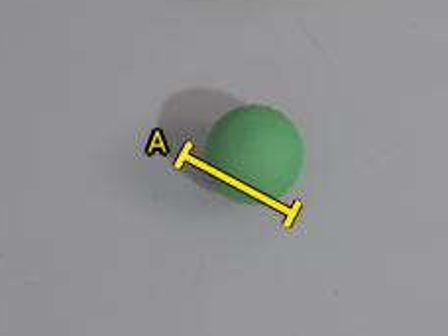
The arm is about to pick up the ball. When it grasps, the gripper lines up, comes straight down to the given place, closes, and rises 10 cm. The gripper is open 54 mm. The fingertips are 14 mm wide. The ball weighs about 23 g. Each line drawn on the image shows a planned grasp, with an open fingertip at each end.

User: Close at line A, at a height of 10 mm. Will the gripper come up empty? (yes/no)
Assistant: no
